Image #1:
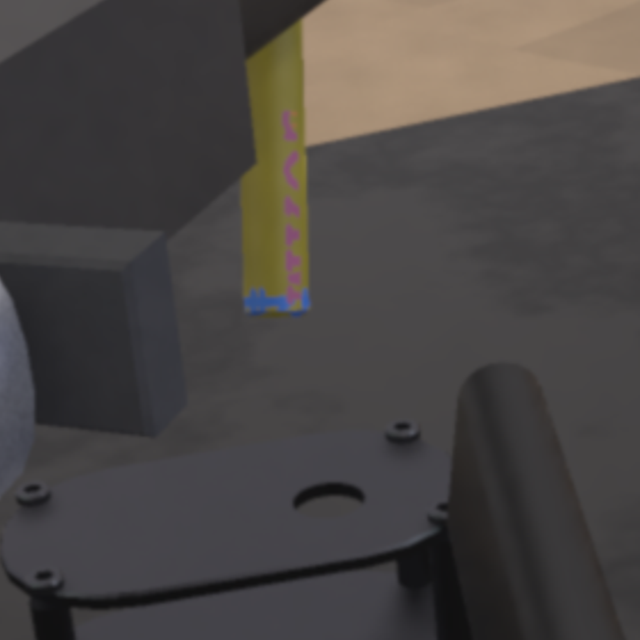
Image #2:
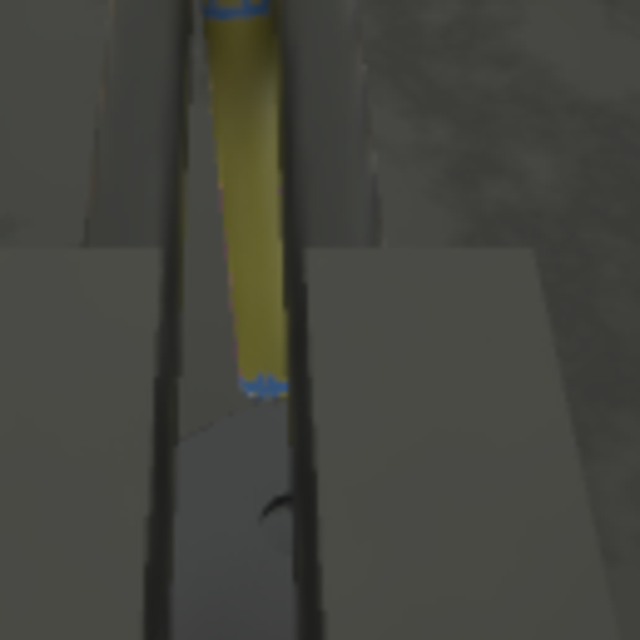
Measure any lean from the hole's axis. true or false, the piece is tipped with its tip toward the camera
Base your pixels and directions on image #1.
true

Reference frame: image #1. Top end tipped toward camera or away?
away

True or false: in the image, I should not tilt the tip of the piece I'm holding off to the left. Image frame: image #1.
True

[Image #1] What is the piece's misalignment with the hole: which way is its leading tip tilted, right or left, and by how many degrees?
Left, 4.7 degrees

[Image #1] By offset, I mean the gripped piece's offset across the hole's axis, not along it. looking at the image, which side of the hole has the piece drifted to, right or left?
left

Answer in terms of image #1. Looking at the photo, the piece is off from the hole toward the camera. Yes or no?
Yes

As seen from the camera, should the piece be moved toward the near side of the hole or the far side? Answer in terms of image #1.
far
